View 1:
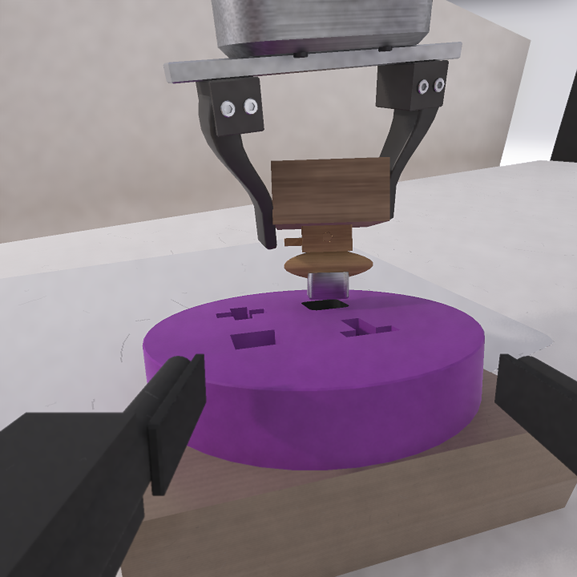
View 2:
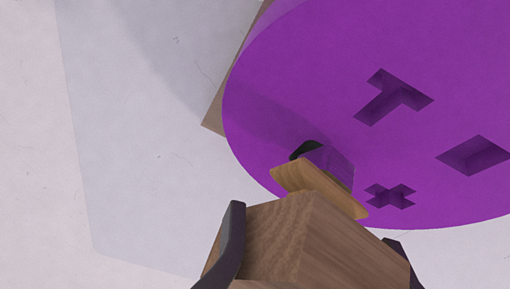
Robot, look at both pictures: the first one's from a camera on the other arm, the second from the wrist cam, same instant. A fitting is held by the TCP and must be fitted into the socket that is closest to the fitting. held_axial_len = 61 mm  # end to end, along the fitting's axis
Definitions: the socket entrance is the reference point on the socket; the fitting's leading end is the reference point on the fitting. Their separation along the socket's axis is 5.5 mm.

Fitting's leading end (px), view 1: (327, 296)
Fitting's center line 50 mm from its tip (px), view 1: (325, 194)
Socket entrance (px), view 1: (324, 304)
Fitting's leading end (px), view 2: (326, 161)
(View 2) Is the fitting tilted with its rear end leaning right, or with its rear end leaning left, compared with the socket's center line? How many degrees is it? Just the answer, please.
Left, 4°
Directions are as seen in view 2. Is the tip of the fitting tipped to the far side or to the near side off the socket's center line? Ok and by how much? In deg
Near side, 2°
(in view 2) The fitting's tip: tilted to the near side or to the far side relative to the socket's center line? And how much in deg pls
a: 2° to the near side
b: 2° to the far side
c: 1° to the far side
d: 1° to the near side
a
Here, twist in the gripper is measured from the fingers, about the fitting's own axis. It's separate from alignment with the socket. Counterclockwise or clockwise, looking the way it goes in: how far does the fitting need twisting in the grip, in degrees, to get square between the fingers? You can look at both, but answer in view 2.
counterclockwise, 20 degrees
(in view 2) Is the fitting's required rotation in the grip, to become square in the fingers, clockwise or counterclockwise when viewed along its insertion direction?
Counterclockwise
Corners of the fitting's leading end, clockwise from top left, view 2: (296, 156), (329, 143), (357, 168), (323, 177)
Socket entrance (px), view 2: (315, 158)
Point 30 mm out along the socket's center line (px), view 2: (307, 215)
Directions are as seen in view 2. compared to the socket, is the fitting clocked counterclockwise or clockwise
clockwise
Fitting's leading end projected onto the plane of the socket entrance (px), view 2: (327, 152)
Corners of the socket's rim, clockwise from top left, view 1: (300, 302), (335, 298), (351, 306), (312, 310)
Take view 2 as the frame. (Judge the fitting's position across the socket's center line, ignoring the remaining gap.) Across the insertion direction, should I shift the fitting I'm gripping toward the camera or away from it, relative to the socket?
I should shift it away from the camera.
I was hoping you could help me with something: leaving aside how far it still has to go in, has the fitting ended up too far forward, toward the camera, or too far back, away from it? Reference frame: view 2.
forward
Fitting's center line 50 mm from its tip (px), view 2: (302, 276)
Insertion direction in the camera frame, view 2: [0.26, -0.74, 0.62]
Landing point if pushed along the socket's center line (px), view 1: (327, 307)
